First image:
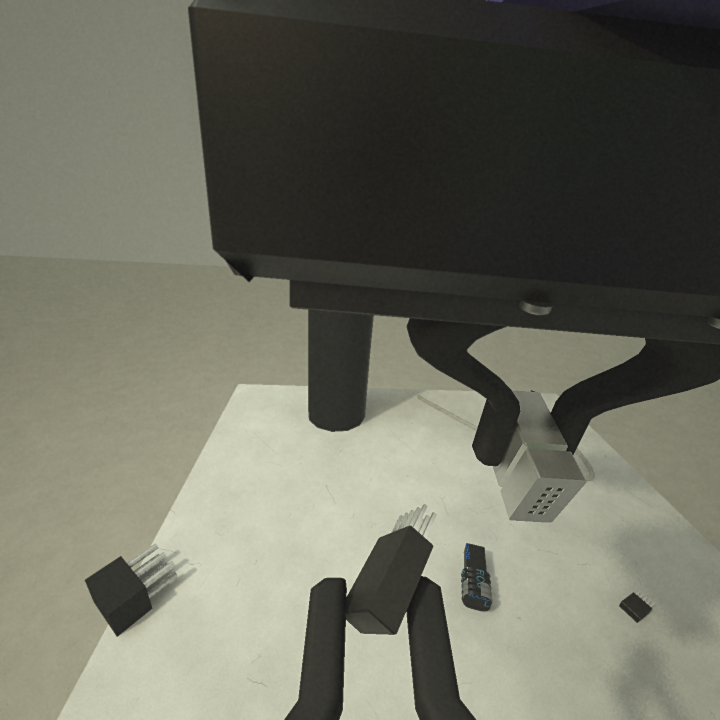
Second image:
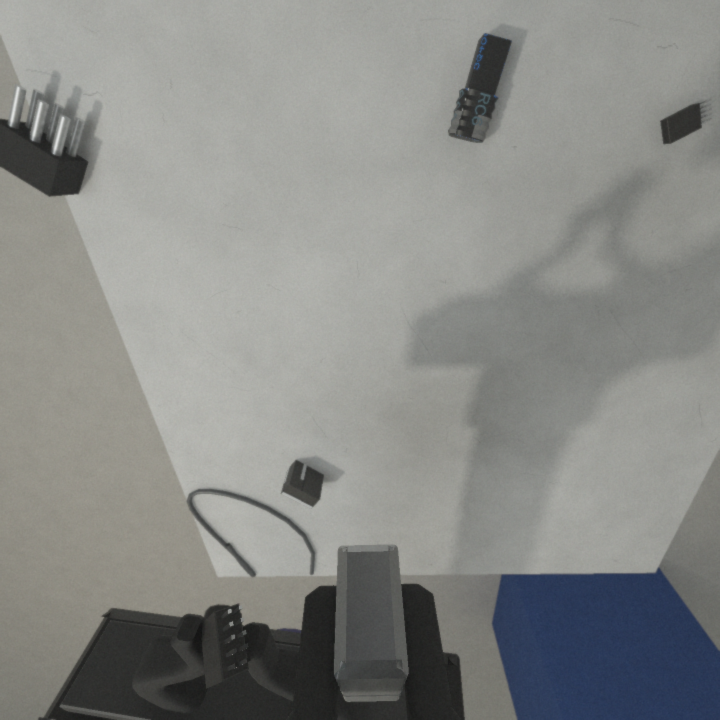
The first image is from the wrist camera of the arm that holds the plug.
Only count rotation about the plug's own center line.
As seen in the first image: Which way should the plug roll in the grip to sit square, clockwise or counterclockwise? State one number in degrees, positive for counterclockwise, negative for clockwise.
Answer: 30.8
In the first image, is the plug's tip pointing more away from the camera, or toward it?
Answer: Away
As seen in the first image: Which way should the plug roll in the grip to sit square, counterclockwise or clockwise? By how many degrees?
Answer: Counterclockwise, 30.8°
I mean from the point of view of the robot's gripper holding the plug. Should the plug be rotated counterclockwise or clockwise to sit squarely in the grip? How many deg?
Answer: Counterclockwise, 30.8°
